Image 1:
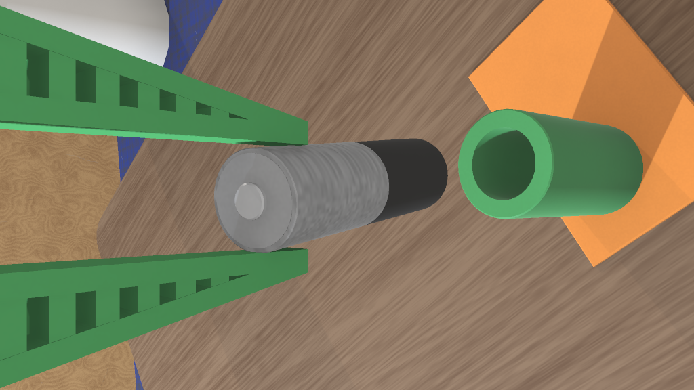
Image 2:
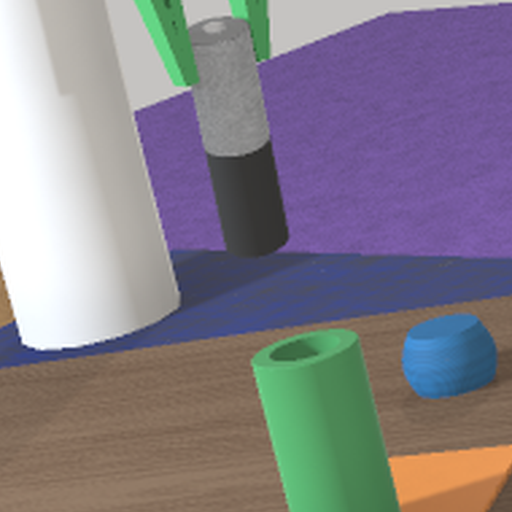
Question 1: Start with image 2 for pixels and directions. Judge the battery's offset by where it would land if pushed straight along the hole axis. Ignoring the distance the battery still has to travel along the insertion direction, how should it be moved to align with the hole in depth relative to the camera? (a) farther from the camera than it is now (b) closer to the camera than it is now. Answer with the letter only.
b

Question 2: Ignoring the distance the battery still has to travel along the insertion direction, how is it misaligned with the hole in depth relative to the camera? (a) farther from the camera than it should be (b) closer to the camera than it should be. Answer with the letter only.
a

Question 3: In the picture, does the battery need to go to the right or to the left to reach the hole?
It needs to go to the right.

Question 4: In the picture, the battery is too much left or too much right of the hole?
Too much left

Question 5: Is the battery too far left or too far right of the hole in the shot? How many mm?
Left, 6 mm

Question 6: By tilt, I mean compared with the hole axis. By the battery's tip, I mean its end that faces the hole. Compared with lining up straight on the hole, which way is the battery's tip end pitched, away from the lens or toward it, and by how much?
Away from the lens, 15.5°

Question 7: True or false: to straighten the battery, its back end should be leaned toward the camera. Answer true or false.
false

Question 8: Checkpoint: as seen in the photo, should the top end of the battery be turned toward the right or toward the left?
left

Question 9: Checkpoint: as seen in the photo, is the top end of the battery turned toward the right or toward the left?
right
